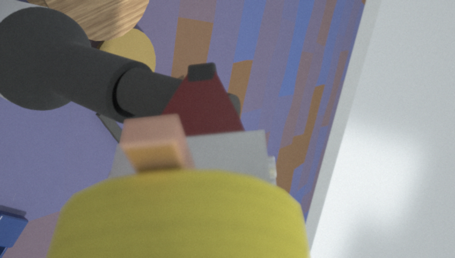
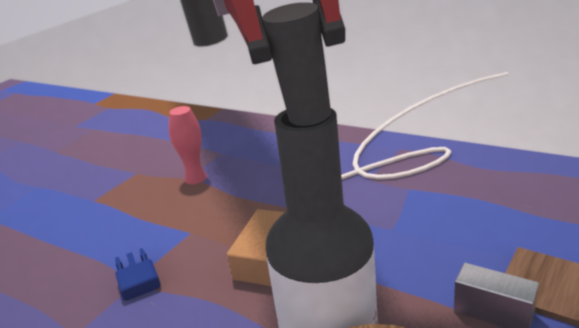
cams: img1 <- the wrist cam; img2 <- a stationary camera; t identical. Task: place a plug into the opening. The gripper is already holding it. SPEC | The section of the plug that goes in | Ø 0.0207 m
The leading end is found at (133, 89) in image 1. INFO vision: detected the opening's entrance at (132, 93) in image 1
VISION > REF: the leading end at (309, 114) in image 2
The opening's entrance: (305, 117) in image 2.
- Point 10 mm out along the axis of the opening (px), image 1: (149, 99)
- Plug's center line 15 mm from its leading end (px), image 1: (161, 99)
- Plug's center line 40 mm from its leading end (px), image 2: (292, 25)
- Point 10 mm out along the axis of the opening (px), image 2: (302, 95)
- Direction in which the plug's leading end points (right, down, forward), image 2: [0.20, 0.83, 0.53]
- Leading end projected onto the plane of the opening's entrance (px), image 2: (310, 116)
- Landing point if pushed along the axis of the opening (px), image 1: (131, 88)
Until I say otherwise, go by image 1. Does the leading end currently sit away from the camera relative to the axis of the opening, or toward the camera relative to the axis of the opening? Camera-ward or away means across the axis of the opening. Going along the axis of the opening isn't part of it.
Toward
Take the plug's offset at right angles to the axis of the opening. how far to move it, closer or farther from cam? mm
farther, 1.3 mm
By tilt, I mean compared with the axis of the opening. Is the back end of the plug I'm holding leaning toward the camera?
No.
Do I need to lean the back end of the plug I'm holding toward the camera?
Yes.
